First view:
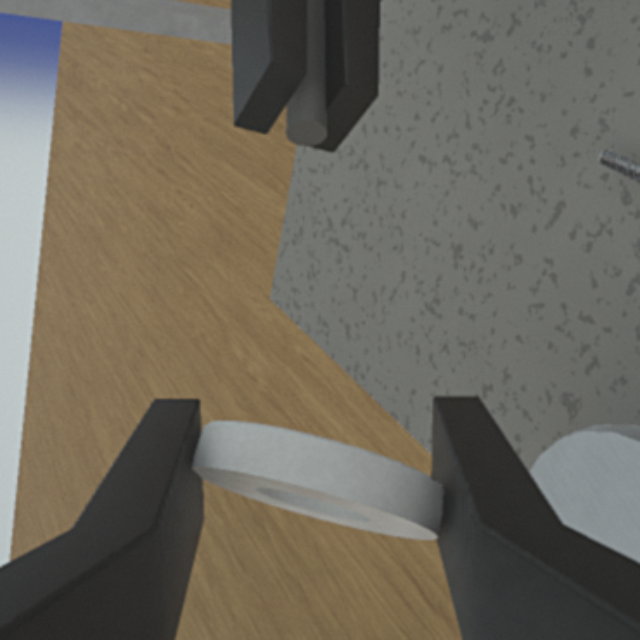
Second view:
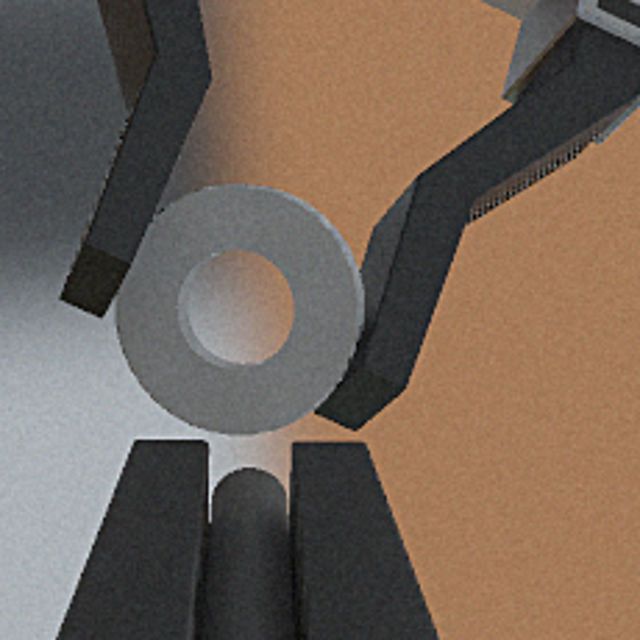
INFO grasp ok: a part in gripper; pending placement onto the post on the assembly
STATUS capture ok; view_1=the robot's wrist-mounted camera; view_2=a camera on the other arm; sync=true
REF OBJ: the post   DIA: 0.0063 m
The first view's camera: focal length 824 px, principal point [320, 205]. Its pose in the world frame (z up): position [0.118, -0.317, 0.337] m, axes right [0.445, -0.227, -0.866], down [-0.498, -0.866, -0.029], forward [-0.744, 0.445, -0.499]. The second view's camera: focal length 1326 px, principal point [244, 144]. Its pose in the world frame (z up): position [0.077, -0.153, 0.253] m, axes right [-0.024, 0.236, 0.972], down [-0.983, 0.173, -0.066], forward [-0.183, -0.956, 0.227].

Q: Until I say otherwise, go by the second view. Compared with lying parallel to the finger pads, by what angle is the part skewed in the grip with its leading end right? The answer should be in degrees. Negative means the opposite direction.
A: -15
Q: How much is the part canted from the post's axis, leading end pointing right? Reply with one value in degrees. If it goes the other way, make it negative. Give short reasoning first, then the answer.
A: Leading end at [235, 309]
10 mm back along its center line: [250, 303]
If it were straight, that would be at [236, 284]
The difference has a component of 15.0 px right
At about 8.01 px/mm, that's 15.0 / 8.01 = 1.9 mm
Its tail end leans asin(1.9 / 10) = 11° that way, so its leading end points left
Answer: -11
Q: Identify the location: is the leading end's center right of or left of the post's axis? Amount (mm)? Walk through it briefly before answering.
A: Leading end at [235, 309], post at [249, 503]
Gap along the axis ≈ 49.5 mm
Pushed straight on, it lands at [226, 496]
Its miss has a component of 23.1 px left
Scale that way ≈ 12.38 px/mm
Offset = 23.1 / 12.38 = 1.9 mm
Answer: 1.9 mm left
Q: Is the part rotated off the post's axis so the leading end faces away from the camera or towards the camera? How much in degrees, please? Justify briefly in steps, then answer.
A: Leading end at [235, 309]
10 mm back along its center line: [250, 303]
If it were straight, that would be at [236, 284]
The difference has a component of 17.0 px away from the camera
At about 7.71 px/mm, that's 17.0 / 7.71 = 2.2 mm
Its tail end leans asin(2.2 / 10) = 13° that way, so its leading end points towards the camera
Answer: 13° towards
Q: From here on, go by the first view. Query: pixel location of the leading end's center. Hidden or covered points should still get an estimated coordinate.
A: [323, 459]
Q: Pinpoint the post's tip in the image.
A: [306, 133]
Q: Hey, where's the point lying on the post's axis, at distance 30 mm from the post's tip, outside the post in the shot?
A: [306, 311]
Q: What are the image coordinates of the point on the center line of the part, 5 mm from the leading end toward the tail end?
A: [312, 502]
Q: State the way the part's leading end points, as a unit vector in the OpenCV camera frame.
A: [0.25, -0.87, 0.42]
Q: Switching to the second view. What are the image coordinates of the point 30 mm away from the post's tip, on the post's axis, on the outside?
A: [250, 372]
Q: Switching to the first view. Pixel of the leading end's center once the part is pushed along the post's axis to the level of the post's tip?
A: [319, 134]
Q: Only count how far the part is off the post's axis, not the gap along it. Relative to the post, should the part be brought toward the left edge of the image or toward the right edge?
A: It should be brought toward the left edge.
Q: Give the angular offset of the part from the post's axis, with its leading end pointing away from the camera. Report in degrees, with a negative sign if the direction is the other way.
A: -8
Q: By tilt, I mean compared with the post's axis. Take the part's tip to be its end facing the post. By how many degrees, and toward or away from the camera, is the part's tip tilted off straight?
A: 8 degrees, toward the camera.
